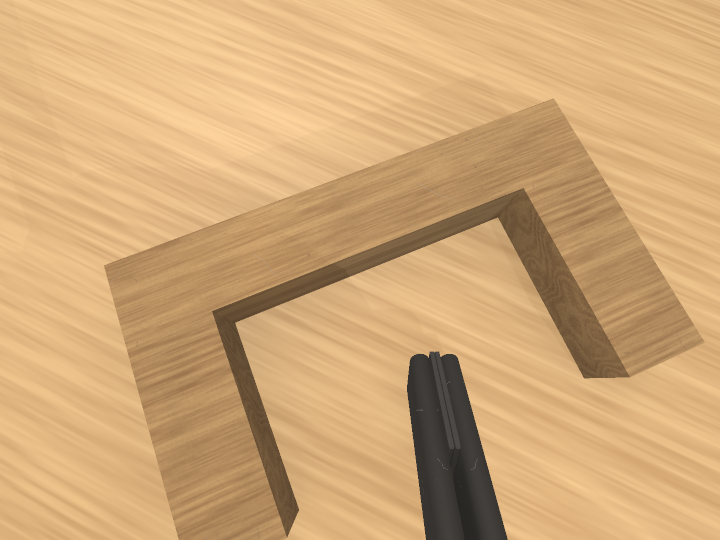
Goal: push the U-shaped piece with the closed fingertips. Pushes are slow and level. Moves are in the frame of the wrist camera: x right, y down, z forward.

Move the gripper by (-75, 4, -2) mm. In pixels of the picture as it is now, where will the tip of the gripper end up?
(186, 387)

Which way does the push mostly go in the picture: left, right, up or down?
left

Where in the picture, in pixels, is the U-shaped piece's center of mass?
(381, 278)

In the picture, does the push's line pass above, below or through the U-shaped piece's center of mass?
Below it

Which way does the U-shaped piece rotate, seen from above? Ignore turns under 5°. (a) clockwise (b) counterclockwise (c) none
a

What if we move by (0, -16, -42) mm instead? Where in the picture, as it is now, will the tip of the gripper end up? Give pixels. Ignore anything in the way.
(465, 343)
